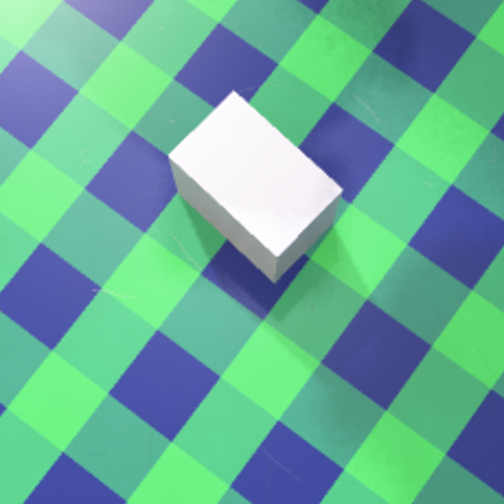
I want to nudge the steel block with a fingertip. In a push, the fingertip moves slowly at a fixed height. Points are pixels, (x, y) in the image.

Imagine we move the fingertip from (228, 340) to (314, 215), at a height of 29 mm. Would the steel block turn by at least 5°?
Yes
